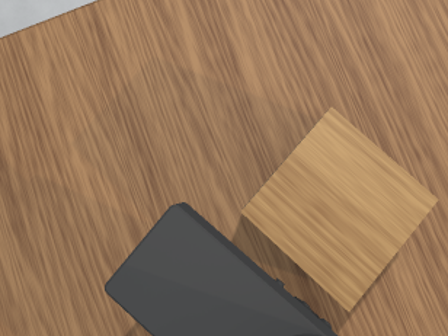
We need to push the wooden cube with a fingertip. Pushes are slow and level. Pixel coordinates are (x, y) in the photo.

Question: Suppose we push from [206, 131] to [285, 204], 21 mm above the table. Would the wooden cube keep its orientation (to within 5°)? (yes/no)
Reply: no
